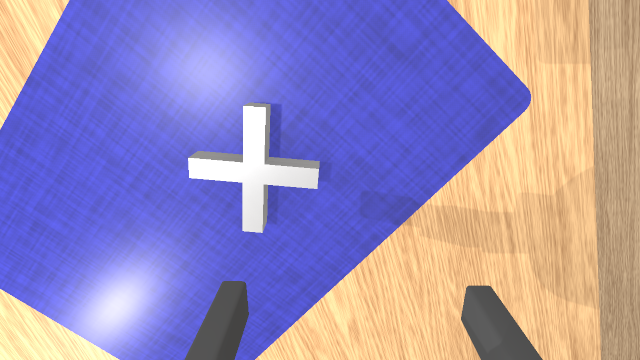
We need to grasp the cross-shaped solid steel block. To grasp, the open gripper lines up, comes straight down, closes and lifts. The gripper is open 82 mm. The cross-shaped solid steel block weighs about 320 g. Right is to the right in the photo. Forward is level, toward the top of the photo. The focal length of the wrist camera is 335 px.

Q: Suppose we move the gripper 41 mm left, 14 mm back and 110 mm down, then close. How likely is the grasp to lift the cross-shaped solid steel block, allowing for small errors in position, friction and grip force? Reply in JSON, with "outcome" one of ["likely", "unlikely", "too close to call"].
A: {"outcome": "likely"}
